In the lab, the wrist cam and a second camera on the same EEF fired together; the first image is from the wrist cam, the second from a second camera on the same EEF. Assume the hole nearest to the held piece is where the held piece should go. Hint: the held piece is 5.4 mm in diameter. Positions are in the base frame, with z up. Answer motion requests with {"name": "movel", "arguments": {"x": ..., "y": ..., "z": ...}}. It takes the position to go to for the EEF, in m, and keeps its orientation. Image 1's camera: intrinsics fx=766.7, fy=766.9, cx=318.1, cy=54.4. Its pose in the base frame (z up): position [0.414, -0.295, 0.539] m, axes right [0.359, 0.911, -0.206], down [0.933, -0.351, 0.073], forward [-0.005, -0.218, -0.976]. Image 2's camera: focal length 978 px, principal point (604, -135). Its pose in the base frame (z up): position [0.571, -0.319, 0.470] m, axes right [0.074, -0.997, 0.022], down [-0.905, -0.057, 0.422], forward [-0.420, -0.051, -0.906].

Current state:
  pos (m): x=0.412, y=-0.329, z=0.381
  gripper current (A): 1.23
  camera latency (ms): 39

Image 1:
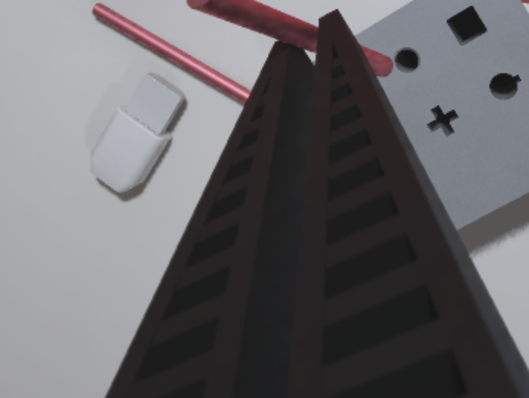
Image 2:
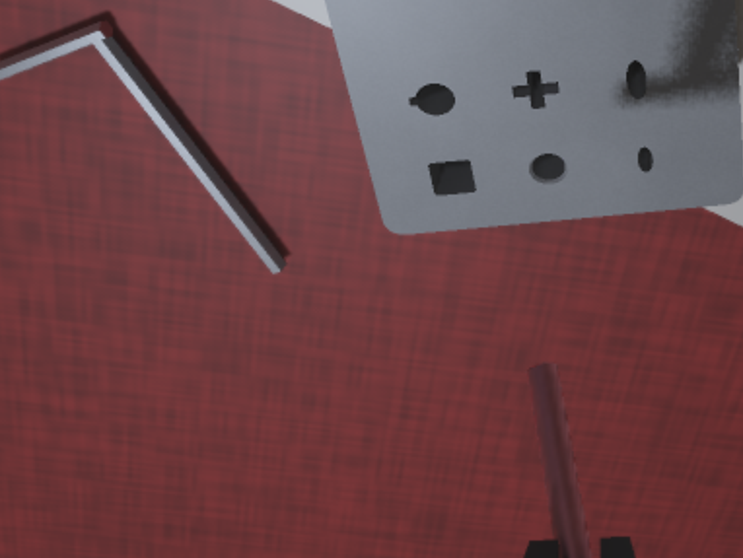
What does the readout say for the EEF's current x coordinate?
0.412 m
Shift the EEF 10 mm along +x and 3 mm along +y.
{"name": "movel", "arguments": {"x": 0.422, "y": -0.326, "z": 0.381}}
